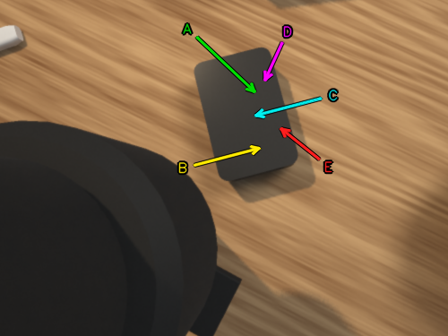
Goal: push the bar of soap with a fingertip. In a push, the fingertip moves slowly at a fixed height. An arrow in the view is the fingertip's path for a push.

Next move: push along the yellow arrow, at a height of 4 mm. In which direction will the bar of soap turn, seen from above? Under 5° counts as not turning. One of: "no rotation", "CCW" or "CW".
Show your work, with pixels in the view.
The push goes from [194, 165] to [259, 148].
In the view, it goes mostly right.
The center of mass is at [246, 116].
The push's line passes below the center of mass.
Pushing right, below the center of mass, turns it counterclockwise.
Answer: CCW
